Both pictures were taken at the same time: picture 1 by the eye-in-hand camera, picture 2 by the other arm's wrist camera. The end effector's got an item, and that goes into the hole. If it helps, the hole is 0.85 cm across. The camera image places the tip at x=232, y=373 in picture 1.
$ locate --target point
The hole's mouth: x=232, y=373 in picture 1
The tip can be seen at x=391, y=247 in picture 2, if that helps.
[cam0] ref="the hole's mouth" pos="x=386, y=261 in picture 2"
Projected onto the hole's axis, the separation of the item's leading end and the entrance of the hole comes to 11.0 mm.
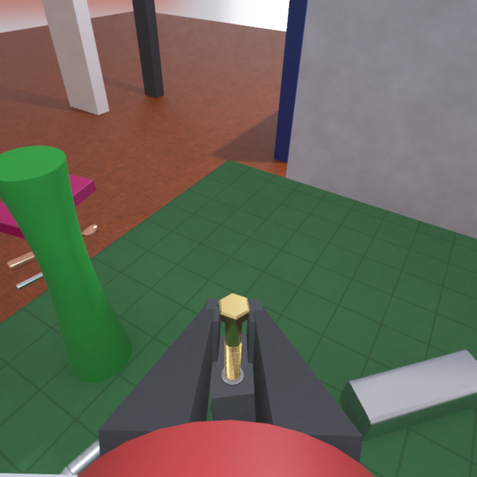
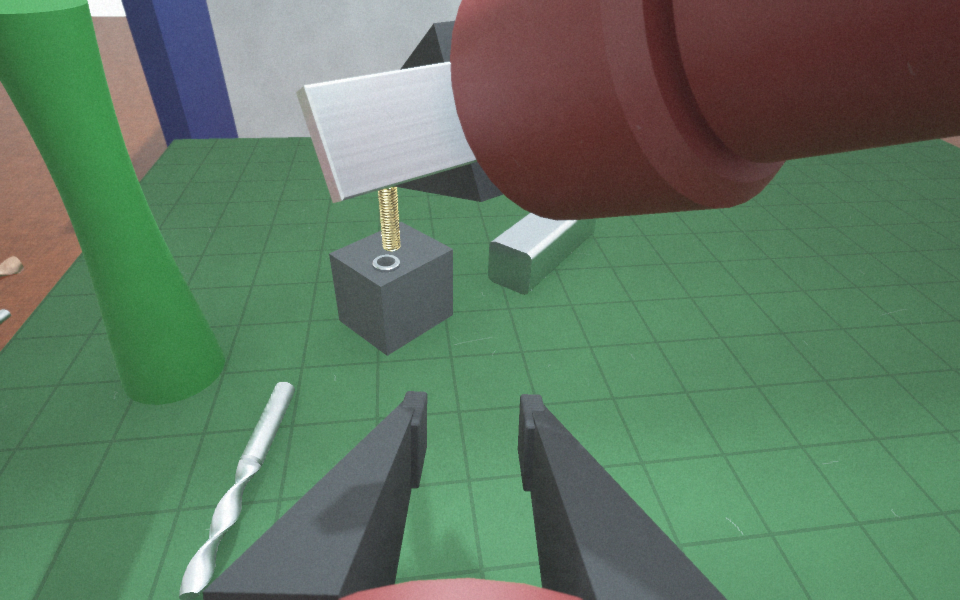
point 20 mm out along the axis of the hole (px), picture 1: x=233, y=352
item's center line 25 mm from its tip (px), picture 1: x=232, y=345
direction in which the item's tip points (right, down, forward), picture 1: [-0.03, 0.77, 0.64]
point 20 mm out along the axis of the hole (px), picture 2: x=382, y=222
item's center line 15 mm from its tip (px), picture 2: x=389, y=216
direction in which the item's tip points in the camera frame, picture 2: [-0.03, 0.80, 0.60]
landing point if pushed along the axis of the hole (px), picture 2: x=393, y=267
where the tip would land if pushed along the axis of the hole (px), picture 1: x=231, y=384
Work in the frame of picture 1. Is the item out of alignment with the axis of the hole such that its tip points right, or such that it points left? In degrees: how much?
0°
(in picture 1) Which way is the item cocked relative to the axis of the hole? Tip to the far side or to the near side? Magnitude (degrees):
0°
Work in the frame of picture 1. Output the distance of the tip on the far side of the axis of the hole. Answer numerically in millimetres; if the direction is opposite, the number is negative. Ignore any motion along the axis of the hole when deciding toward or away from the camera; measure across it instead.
-6.5
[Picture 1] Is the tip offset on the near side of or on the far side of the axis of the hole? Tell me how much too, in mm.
6.5 mm to the near side
